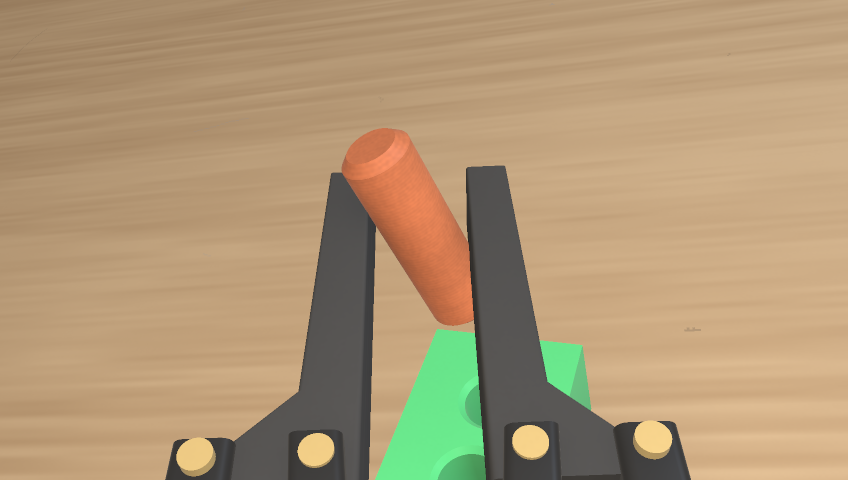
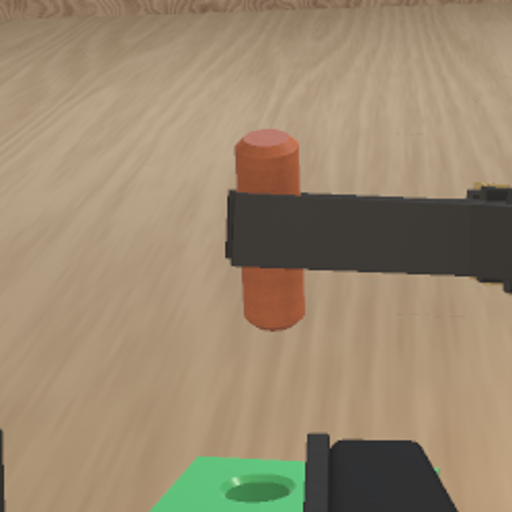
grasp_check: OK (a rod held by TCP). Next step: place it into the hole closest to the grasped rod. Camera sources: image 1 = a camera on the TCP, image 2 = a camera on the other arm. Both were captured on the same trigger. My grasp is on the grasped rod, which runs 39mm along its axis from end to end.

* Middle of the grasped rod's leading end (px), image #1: [466, 306]
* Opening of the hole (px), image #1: [493, 399]
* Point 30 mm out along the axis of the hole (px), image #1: [468, 303]
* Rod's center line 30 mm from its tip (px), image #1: [395, 187]
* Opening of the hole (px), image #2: [257, 487]
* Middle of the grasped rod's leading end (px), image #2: [275, 320]
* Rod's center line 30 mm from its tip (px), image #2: [268, 181]
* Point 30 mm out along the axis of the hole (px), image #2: [250, 344]
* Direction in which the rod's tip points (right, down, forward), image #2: [0.03, 0.91, 0.42]
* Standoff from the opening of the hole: 34 mm
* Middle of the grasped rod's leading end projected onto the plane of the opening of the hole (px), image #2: [282, 485]
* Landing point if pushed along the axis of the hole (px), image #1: [495, 418]
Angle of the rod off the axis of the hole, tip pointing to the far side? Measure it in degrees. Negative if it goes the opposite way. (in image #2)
12
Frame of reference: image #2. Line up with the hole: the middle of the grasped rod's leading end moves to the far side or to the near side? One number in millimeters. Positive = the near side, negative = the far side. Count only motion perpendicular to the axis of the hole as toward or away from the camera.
0
